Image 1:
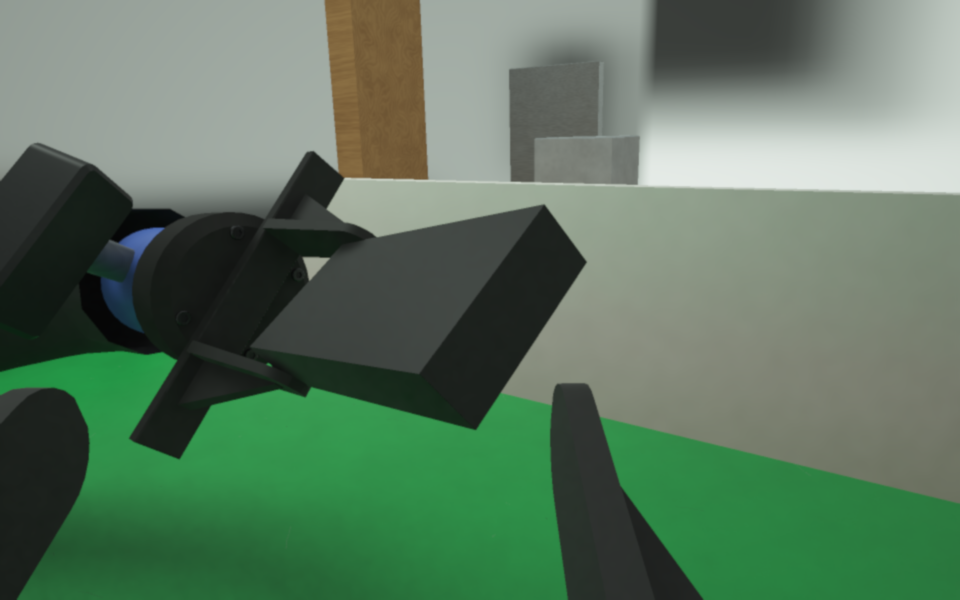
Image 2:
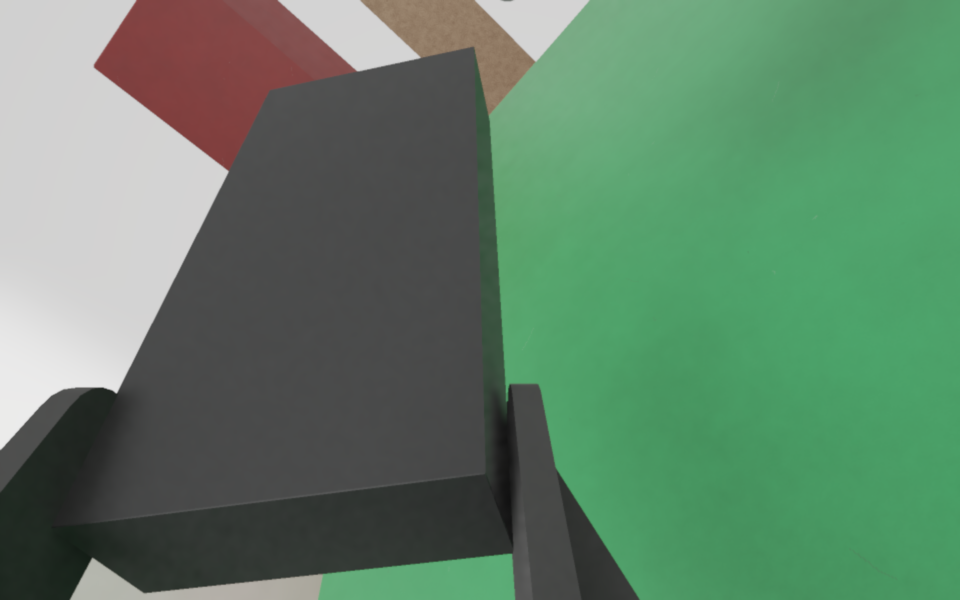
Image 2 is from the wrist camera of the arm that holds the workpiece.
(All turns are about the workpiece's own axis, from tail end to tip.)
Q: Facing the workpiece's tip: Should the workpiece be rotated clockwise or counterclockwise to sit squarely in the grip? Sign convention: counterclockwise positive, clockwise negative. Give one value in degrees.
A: 12
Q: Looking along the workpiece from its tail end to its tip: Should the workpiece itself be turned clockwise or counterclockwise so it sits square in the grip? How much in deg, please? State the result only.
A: Clockwise, 12°
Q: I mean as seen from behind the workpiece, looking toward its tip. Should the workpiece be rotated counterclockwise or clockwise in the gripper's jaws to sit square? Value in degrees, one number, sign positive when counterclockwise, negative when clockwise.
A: -12
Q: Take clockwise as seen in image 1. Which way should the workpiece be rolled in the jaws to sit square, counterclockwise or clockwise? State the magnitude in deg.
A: Counterclockwise, 12°
